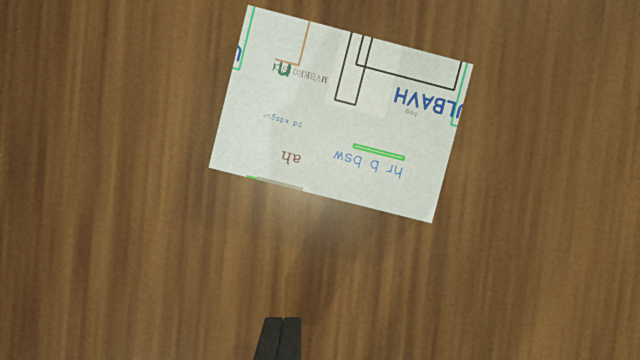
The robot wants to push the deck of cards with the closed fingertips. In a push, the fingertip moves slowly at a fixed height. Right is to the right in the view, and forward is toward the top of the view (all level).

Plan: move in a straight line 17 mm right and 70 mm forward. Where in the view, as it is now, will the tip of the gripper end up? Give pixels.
[325, 164]

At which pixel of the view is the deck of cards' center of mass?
[339, 118]

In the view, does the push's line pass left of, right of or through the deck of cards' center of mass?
Through it

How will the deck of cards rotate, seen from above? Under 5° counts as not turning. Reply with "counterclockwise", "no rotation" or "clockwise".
no rotation

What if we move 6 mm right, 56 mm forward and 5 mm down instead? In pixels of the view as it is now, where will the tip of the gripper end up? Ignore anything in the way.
[298, 199]
